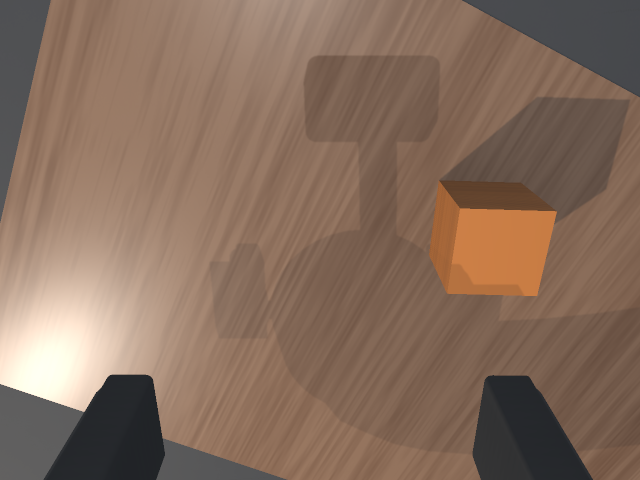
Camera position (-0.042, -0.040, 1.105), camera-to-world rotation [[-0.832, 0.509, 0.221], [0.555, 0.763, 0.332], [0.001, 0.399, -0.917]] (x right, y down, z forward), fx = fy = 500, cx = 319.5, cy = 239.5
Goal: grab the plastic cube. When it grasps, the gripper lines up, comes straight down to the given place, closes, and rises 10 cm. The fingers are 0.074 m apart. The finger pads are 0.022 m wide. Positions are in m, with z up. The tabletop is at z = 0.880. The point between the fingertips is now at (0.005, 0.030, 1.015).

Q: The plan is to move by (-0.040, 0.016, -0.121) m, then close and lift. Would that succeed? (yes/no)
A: no

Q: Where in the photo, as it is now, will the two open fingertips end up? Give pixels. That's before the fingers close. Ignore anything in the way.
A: (331, 205) and (496, 206)
